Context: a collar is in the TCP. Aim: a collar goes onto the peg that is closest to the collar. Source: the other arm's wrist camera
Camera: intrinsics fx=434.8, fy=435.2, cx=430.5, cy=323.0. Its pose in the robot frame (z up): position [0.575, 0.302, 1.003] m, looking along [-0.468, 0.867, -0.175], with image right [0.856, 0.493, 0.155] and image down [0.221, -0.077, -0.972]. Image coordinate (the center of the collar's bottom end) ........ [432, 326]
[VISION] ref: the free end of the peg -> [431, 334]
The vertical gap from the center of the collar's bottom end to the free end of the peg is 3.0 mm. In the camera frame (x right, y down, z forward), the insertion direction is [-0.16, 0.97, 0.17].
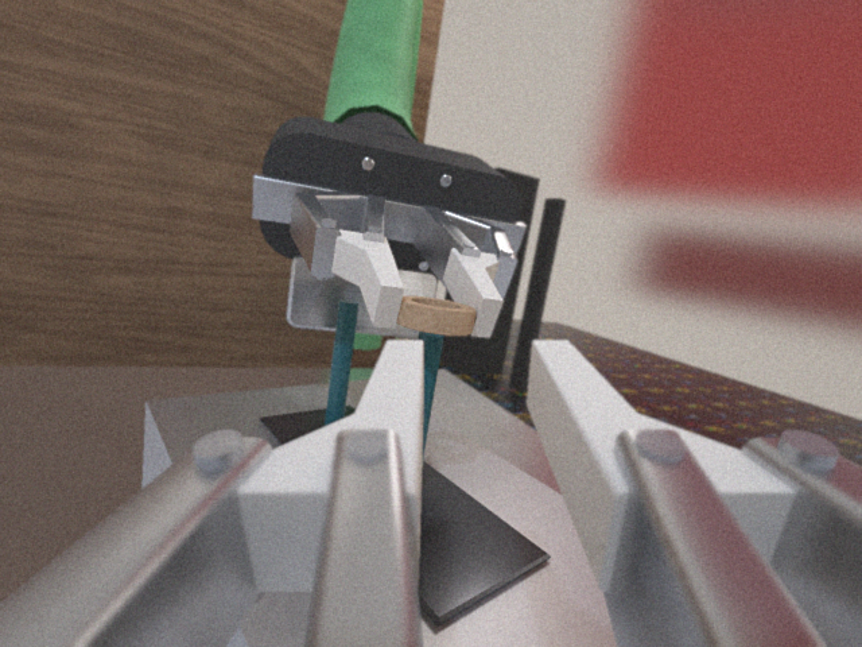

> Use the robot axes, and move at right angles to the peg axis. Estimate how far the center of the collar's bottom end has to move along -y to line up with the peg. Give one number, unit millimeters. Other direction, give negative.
-1.7

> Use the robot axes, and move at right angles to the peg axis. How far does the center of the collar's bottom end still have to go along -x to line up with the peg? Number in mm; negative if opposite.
1.0

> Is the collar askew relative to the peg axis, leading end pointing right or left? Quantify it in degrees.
0.0°

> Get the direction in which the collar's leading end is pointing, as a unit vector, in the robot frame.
[0.00, 0.00, -1.00]

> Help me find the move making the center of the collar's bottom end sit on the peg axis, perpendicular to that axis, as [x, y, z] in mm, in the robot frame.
[-1.0, 1.7, 0.0]

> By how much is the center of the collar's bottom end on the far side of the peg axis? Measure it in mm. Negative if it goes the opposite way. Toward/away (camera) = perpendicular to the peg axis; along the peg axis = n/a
-2.0

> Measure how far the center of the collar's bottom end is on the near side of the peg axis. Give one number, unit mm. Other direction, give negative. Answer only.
2.0
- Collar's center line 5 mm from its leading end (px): [435, 309]
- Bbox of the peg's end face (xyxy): [419, 331, 443, 337]
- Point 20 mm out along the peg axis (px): [441, 269]
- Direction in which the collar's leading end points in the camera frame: [-0.15, 0.97, 0.17]
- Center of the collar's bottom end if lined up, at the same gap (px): [432, 324]
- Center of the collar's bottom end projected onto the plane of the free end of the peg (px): [431, 335]
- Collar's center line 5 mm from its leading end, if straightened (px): [435, 309]
